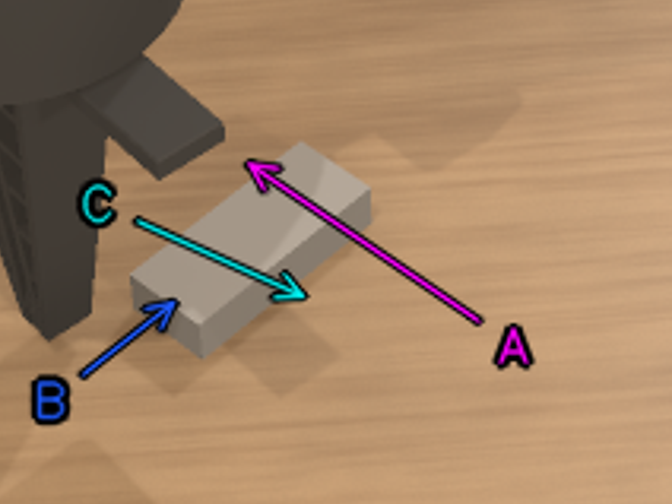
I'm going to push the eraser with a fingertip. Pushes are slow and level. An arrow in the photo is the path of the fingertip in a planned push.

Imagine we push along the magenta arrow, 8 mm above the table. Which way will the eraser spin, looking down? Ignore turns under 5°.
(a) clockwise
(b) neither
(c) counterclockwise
c

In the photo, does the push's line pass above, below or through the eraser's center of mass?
Above it

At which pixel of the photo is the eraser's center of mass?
[252, 248]
